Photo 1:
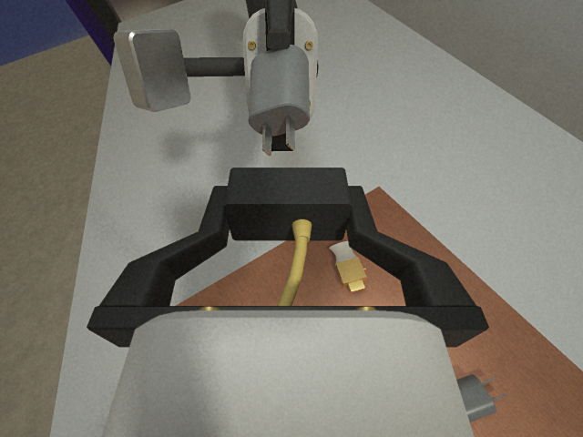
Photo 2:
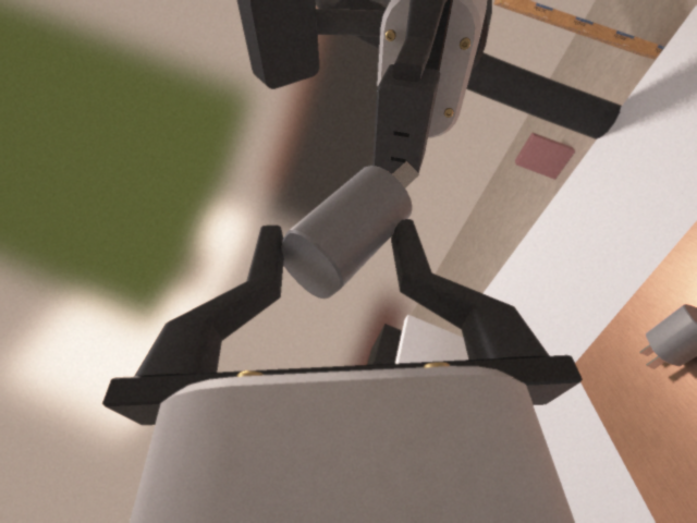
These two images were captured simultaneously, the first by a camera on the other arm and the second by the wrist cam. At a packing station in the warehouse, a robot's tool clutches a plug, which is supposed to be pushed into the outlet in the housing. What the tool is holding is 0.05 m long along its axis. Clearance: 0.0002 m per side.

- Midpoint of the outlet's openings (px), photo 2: (399,147)

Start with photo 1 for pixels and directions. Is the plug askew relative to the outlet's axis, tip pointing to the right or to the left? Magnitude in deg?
0°

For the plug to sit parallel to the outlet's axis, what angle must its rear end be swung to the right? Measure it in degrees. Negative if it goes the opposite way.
0
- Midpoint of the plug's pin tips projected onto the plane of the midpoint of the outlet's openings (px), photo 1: (276,200)
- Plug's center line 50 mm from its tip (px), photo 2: (307,268)
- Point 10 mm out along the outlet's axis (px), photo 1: (299,169)

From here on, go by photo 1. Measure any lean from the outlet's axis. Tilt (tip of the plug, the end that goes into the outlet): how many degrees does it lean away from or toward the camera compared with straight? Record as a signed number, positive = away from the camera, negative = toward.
21°

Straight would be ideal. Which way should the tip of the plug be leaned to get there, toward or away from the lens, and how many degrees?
Toward the lens, 21°
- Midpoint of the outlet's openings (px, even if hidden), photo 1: (300,187)
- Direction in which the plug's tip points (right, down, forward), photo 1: [0.00, 0.96, -0.29]

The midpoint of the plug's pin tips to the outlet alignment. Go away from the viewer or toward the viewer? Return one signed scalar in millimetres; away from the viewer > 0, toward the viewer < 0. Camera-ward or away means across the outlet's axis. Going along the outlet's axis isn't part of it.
-7.3

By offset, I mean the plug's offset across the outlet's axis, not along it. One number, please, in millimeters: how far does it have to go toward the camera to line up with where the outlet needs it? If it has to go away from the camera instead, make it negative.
+7.3 mm

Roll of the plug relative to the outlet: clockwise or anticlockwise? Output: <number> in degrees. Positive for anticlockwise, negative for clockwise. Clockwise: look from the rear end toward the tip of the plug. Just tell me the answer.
-27
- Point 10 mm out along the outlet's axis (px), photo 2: (394,161)

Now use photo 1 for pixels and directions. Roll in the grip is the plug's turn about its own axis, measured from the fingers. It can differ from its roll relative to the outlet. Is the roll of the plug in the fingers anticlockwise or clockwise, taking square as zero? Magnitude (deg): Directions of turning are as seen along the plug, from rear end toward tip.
Clockwise, 26°
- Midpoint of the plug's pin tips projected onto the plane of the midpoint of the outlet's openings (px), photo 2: (419,130)
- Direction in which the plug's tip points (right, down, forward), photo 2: [0.63, -0.62, 0.46]
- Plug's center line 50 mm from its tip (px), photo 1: (279,64)

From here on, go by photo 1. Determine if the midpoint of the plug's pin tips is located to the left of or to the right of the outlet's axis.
Left

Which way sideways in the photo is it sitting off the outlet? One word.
left

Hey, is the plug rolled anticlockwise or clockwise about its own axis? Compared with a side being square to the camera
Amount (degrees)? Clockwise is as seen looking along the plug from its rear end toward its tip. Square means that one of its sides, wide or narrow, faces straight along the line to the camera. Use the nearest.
Clockwise, 29°
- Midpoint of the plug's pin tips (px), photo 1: (278,150)
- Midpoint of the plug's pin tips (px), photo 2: (403,178)

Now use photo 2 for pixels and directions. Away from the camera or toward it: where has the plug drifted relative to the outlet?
Toward it

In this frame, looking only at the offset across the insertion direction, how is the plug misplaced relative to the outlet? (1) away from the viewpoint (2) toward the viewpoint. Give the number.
2
